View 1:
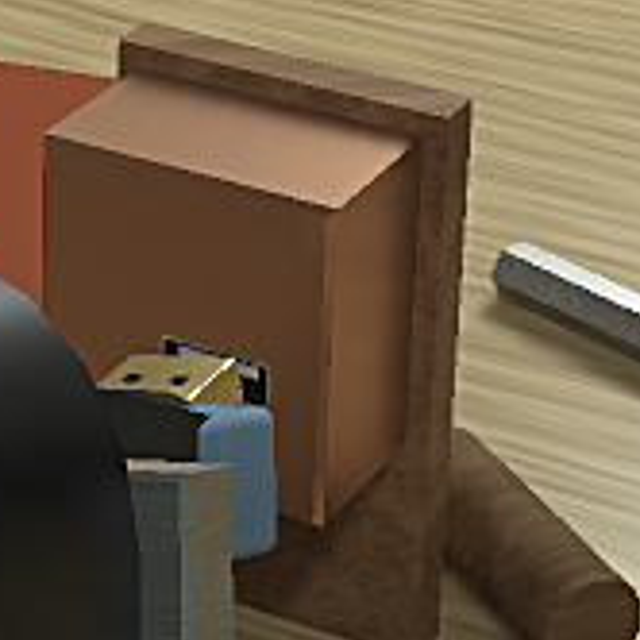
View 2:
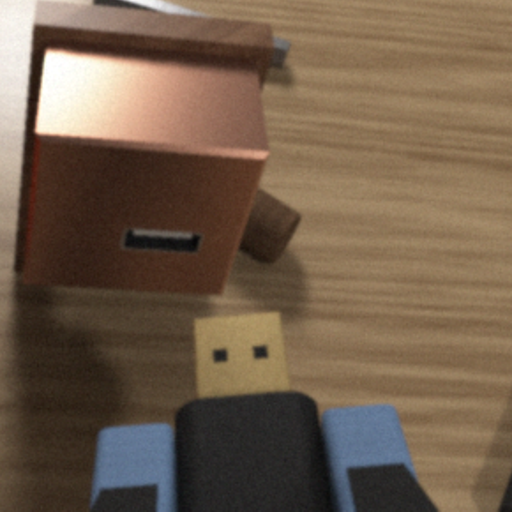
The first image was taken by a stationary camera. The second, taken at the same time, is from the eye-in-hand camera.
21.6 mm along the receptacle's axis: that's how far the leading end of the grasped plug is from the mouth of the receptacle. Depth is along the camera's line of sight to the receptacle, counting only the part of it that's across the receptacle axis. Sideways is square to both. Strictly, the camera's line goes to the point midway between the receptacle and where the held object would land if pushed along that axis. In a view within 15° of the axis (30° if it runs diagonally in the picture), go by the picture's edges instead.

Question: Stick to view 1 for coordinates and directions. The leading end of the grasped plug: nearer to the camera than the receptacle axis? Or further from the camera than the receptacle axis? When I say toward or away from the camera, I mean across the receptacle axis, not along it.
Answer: nearer
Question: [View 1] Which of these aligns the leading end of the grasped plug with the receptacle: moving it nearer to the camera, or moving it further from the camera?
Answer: further
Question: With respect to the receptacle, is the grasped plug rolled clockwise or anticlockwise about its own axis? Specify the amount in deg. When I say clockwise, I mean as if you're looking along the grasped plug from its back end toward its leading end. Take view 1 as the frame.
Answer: 15° anticlockwise
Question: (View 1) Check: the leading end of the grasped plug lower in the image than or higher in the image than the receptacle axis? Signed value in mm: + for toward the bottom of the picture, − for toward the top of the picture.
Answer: -1.5
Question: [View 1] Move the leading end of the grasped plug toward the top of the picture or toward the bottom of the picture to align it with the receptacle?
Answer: down
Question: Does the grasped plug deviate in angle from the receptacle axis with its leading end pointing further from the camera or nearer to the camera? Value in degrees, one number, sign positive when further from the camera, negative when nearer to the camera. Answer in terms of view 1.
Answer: 0
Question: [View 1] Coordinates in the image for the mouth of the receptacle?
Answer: [214, 373]
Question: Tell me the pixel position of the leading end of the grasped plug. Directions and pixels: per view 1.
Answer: [188, 376]
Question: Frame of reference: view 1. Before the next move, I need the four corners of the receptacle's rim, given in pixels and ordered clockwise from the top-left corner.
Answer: [164, 338], [266, 367], [265, 408], [163, 378]
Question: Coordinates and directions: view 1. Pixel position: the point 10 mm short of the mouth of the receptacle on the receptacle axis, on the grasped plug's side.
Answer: [169, 413]
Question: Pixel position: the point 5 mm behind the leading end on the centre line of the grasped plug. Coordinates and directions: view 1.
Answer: [163, 398]
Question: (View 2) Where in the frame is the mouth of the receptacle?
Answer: [162, 241]
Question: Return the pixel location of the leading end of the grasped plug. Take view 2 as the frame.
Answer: [237, 323]
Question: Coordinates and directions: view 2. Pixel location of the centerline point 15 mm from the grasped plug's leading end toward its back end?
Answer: [247, 434]
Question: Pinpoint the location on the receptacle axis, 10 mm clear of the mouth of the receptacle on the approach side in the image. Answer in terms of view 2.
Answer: [163, 295]
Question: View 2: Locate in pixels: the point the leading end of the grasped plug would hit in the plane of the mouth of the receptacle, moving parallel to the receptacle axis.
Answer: [225, 196]
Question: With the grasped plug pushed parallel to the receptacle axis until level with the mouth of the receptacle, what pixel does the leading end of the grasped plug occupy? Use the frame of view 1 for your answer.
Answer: [287, 289]
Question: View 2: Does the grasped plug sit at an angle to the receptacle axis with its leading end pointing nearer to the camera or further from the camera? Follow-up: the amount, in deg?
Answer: 0°
